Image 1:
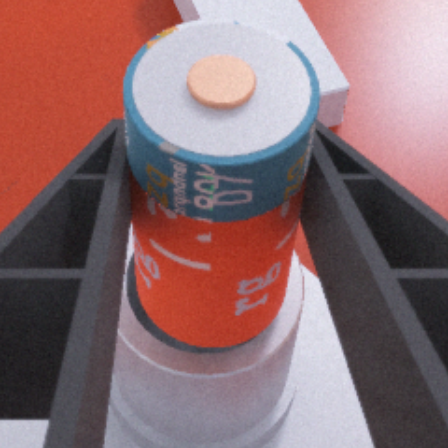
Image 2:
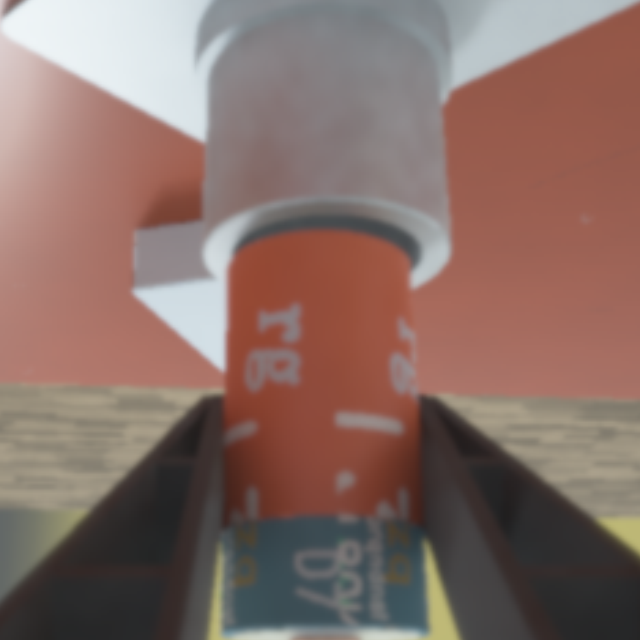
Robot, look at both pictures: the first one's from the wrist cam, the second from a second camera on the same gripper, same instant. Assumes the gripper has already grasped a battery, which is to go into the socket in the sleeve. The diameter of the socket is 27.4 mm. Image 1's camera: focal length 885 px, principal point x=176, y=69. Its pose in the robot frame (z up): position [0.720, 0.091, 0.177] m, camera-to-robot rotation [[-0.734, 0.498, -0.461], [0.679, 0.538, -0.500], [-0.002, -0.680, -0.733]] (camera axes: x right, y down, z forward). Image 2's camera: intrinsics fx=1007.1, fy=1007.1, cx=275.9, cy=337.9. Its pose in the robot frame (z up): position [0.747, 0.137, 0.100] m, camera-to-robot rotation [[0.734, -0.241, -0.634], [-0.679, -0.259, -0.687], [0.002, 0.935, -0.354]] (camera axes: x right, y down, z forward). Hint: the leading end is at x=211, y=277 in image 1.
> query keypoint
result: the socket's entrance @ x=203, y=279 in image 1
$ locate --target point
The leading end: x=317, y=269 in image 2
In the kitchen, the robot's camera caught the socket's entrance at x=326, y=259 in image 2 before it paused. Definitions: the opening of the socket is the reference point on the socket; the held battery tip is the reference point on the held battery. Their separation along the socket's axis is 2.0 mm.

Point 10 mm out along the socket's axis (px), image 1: x=205, y=249
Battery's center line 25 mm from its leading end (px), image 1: x=215, y=194
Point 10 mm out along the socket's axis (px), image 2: x=327, y=324
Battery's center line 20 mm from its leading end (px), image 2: x=320, y=405
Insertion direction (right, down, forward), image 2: [0.00, -0.94, 0.35]
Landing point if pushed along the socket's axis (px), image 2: x=317, y=256
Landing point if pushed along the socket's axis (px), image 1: x=211, y=283

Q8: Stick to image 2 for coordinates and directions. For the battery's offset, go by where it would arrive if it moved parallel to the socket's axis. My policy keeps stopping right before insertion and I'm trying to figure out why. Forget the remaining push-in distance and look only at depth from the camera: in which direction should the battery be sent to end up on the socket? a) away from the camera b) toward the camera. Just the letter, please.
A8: a

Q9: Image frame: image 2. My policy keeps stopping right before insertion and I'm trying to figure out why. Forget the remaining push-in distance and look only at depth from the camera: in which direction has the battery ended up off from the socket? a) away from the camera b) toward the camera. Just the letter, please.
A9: b

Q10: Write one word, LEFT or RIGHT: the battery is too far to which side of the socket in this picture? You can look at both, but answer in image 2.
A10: LEFT

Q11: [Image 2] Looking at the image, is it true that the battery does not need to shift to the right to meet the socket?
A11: No
